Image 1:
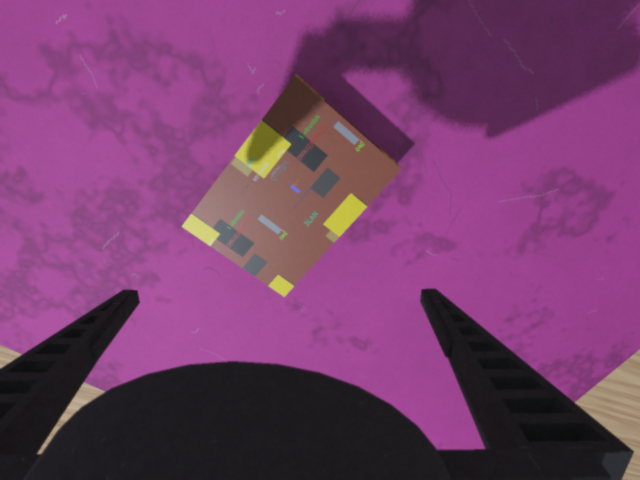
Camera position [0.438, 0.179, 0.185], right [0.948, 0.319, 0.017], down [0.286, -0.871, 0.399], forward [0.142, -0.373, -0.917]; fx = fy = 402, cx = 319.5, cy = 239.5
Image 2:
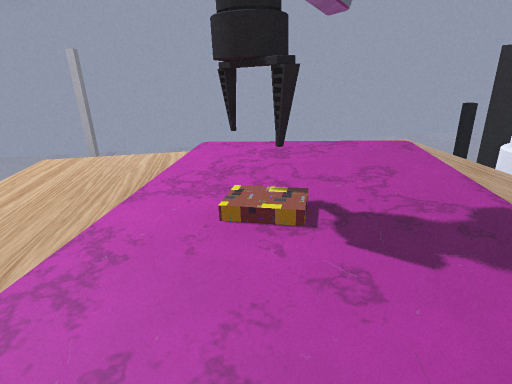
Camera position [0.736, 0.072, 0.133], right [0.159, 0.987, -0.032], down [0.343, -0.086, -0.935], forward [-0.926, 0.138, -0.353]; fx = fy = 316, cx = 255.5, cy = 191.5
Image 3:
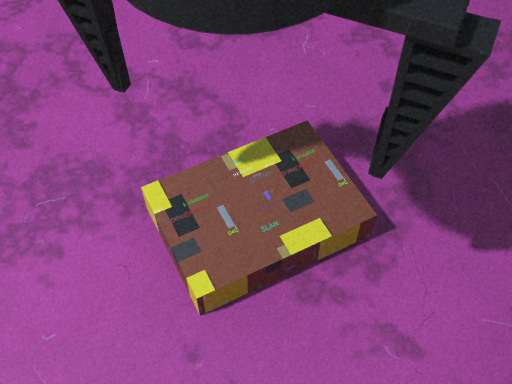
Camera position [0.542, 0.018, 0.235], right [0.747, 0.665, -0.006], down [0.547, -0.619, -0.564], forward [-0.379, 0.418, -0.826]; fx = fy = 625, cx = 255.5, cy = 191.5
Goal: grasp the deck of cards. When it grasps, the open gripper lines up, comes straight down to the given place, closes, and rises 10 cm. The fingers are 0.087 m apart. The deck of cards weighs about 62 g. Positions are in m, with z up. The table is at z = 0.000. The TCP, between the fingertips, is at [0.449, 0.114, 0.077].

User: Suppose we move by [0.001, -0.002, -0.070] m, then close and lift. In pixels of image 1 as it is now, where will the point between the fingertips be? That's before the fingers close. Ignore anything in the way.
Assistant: [291, 221]

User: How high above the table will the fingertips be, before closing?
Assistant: 0.007 m

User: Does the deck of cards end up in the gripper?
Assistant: No

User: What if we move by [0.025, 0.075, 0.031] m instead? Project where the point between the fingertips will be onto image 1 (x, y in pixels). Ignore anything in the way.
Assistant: [523, 77]

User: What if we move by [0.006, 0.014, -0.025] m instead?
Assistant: [312, 229]

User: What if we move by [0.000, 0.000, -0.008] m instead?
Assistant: [282, 283]

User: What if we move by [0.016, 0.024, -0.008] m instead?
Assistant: [352, 231]

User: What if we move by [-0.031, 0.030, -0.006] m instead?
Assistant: [208, 170]

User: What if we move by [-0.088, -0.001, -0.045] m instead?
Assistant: [66, 173]

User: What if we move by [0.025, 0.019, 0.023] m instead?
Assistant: [390, 308]

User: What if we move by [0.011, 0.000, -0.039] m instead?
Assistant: [314, 251]
